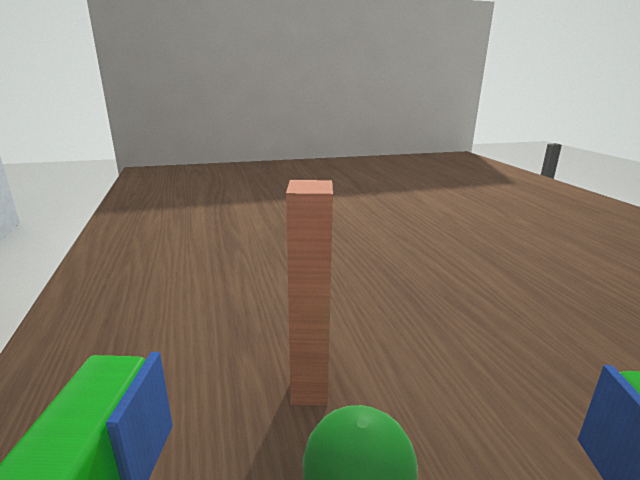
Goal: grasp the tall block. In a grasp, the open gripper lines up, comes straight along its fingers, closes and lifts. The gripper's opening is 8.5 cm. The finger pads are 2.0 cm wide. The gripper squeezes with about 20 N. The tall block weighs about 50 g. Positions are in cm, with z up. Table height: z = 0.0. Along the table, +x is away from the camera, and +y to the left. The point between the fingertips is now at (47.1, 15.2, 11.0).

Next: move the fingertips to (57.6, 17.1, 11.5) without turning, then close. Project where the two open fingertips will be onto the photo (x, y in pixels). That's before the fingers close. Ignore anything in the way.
(206, 207) and (402, 211)

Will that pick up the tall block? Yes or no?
No

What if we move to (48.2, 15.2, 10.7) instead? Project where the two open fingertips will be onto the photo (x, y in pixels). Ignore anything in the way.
(185, 367) and (555, 378)

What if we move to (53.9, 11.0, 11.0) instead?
(349, 252) and (591, 258)
